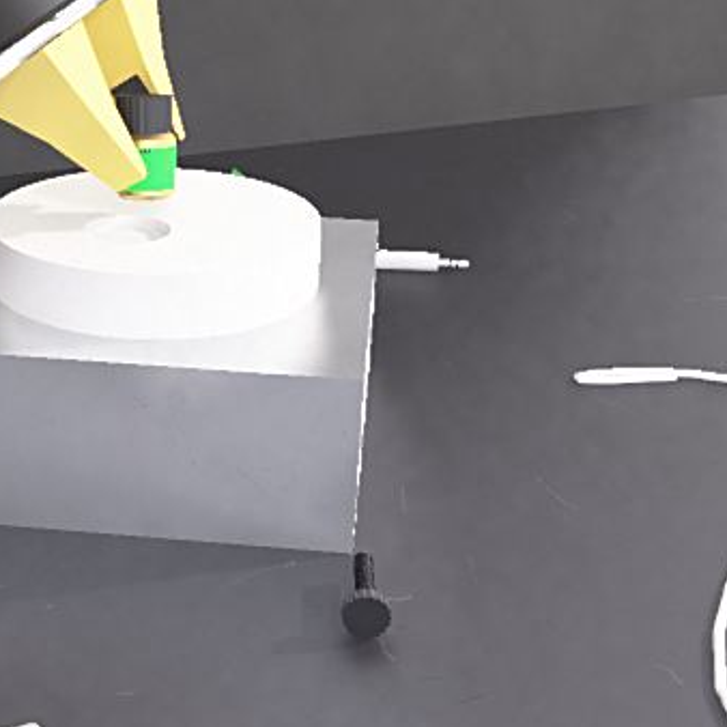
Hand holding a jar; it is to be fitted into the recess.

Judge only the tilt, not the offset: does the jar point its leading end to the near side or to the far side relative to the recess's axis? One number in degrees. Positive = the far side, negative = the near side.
-9.4
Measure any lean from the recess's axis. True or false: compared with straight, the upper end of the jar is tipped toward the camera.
False
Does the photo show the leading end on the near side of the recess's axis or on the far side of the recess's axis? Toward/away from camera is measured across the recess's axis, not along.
Far side
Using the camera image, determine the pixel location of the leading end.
[145, 197]
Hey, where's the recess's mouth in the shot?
[127, 229]
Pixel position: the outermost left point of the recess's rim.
[89, 228]
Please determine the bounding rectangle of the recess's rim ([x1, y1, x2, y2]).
[89, 217, 165, 241]
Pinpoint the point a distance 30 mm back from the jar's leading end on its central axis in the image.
[144, 108]
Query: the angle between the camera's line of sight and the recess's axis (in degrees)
71.2°
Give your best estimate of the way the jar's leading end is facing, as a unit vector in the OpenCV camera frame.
[0.00, 0.96, 0.26]
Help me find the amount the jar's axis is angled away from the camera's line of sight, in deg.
81.8°
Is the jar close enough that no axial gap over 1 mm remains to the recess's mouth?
No
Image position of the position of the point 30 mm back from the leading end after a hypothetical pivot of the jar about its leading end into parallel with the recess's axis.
[145, 110]
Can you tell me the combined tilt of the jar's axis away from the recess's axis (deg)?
9.5°
